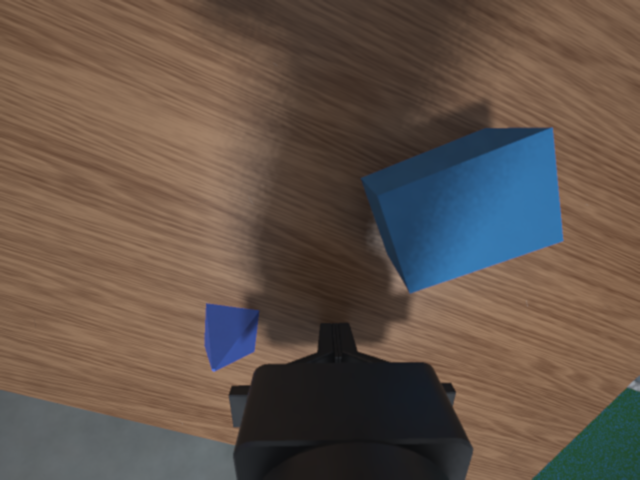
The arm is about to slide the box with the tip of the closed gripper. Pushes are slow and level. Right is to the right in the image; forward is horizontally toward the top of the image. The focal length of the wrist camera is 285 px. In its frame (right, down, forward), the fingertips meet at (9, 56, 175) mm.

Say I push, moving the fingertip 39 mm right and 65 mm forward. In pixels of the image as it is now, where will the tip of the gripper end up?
(410, 230)

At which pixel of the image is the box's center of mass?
(450, 205)

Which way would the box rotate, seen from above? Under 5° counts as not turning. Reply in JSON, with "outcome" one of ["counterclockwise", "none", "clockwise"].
{"outcome": "none"}

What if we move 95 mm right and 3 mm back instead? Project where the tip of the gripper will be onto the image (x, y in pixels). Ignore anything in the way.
(487, 333)

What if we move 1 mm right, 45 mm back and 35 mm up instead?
(338, 438)
